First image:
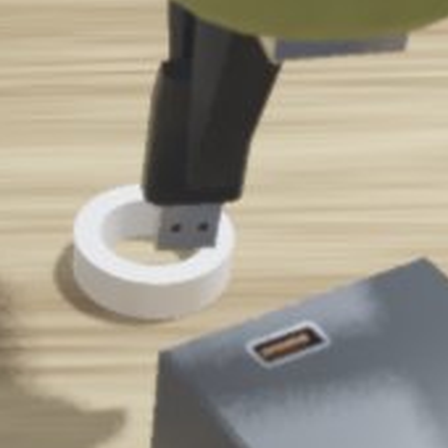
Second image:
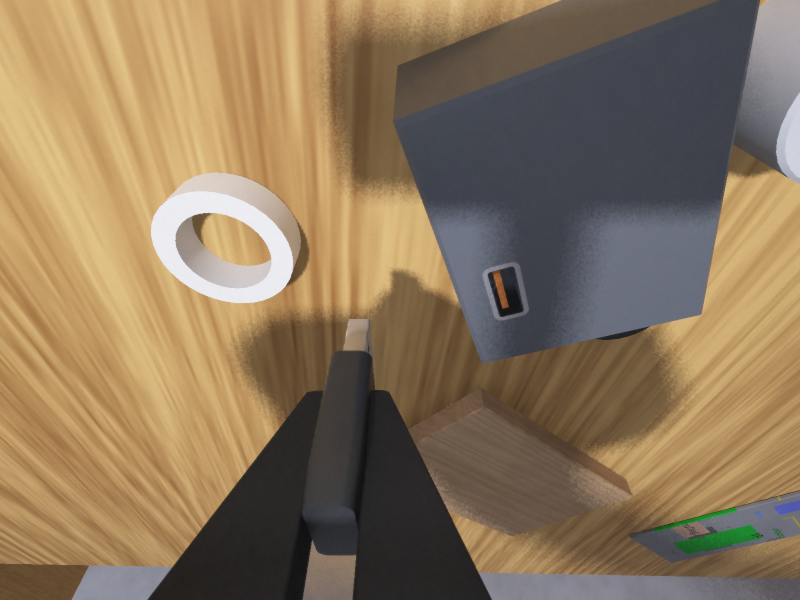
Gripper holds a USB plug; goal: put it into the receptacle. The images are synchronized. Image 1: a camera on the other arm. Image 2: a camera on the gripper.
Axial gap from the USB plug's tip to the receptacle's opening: 0 mm

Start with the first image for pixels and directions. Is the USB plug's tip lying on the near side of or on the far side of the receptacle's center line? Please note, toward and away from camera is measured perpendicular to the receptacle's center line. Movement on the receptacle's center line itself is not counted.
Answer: Far side

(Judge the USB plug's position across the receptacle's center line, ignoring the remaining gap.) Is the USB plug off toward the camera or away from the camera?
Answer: away from the camera
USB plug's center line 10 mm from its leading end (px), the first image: [189, 202]
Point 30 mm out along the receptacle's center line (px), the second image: [545, 428]
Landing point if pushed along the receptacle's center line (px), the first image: [183, 245]
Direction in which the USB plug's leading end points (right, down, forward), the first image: [-0.01, 0.74, 0.67]

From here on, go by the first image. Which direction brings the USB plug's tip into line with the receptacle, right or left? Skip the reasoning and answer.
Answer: Right

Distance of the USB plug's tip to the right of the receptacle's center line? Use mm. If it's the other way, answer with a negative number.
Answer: -21
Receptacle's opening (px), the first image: [288, 344]
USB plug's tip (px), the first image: [183, 243]
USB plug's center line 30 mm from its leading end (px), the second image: [343, 469]
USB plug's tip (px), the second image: [361, 338]
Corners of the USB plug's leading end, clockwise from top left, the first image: [150, 238], [211, 235], [216, 249], [155, 252]

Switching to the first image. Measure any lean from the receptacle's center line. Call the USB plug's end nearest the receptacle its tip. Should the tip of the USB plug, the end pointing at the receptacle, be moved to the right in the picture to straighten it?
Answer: Yes

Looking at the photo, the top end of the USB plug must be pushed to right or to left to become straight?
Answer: left

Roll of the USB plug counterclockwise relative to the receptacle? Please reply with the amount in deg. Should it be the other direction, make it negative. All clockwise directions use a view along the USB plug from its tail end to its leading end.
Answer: -19.4
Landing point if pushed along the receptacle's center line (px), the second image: [361, 337]
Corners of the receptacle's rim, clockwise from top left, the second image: [486, 272], [514, 265], [524, 311], [499, 317]
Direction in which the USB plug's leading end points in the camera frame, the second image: [-0.01, -0.63, 0.78]
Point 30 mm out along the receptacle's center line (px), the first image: [310, 212]
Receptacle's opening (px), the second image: [506, 293]

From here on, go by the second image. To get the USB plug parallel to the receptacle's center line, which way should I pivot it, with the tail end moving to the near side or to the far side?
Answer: Far side

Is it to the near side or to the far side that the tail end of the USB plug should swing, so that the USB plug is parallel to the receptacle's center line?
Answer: Far side
